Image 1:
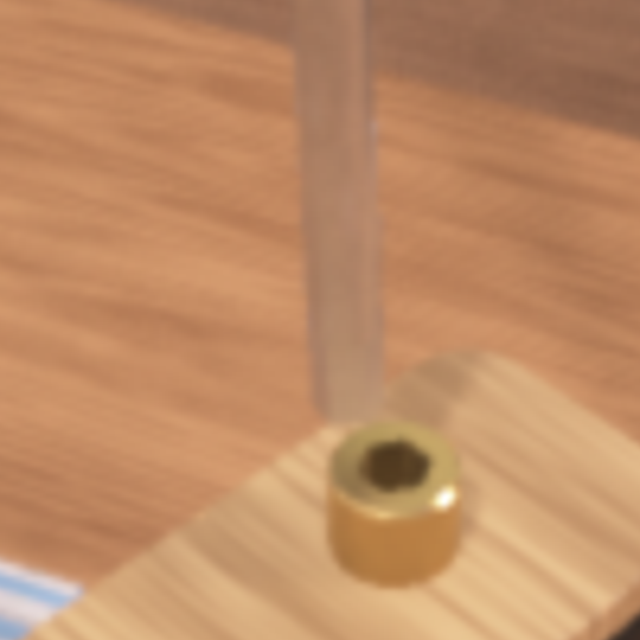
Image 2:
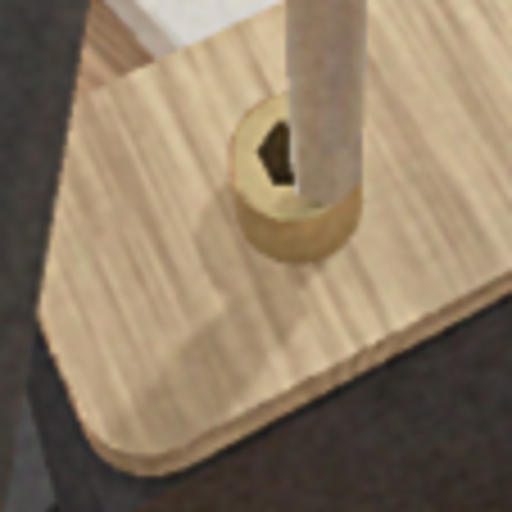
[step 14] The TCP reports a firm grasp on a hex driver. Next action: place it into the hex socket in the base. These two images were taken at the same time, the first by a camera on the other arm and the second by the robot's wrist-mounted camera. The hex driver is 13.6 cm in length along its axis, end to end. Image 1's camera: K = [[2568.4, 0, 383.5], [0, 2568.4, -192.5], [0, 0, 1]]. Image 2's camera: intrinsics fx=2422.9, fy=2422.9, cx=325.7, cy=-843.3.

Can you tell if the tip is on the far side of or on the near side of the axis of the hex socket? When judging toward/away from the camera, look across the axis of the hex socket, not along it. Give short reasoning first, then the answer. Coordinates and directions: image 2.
Image 2: tip at [326, 172], hex socket at [294, 152]
Image 1: tip at [348, 406], hex socket at [394, 465]
Let g be the gap along the axis, d the offset away from image 2's camera, and s the offset to the right in image 2
s ≈ 2.7 mm
In image 2 it looks -1.9 mm out along the axis: 0.46 g + 0.89 d - 0.01 s = -1.9
In image 1 it looks 5.1 mm out along the axis: 0.72 g - 0.64 d - 0.29 s = 5.1
Solving: g = 4.3 mm, d = -4.3 mm
Final answer: near side
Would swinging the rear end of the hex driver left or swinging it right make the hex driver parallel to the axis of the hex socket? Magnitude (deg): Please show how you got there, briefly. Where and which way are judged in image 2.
Tip at [326, 172]
20 mm back along its center line: [326, 57]
If it were straight, that would be at [317, 56]
The difference has a component of 8.7 px right
At about 11.93 px/mm, that's 8.7 / 11.93 = 0.7 mm
Its rear end leans asin(0.7 / 20) = 2° that way, so its tip points left
Final answer: 2 degrees left
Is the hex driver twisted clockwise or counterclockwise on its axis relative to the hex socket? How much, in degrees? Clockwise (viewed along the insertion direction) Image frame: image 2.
15 degrees clockwise
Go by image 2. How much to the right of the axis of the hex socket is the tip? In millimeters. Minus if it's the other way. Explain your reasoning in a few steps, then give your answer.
Tip at [326, 172], hex socket at [294, 152]
Gap along the axis ≈ 4.4 mm
Pushed straight in, it lands at [328, 196]
Its miss has a component of 29.9 px right
Scale that way ≈ 10.99 px/mm
Offset = 29.9 / 10.99 = 2.7 mm
Final answer: +2.7
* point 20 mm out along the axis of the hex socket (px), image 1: [397, 295]
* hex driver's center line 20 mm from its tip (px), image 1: [341, 234]
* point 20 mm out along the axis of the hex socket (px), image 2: [283, 38]
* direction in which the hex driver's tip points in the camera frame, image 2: [0.00, 0.76, 0.66]
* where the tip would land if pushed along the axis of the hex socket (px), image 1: [348, 442]
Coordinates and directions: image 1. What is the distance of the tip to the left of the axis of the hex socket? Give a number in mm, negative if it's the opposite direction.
+4.3
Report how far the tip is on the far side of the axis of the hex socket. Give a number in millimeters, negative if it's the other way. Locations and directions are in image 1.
+2.9
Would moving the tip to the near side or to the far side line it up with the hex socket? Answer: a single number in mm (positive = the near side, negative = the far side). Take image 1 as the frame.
+2.9
